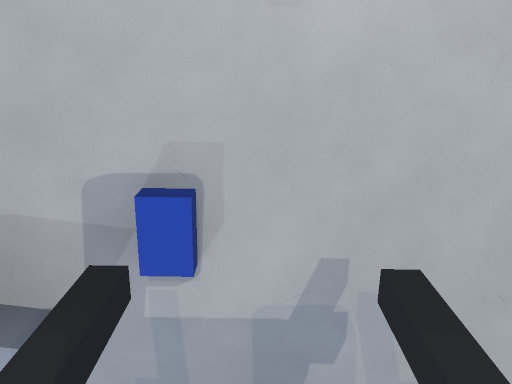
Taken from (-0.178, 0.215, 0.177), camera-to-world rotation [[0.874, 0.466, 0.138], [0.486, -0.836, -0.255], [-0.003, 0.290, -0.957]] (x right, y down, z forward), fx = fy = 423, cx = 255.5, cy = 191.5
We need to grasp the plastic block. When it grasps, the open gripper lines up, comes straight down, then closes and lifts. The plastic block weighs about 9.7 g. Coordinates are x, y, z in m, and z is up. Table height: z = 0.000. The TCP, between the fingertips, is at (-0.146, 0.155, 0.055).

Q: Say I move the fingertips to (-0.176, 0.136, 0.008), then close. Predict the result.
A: It's held firmly, and lifts cleanly.

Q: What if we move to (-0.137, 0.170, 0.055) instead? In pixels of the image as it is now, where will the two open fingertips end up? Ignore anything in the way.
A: (176, 258) and (428, 261)

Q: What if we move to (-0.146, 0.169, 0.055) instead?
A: (149, 245) and (403, 248)

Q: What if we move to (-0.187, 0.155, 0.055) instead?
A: (8, 222) and (267, 226)

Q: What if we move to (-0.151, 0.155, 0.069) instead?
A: (99, 298) and (376, 301)
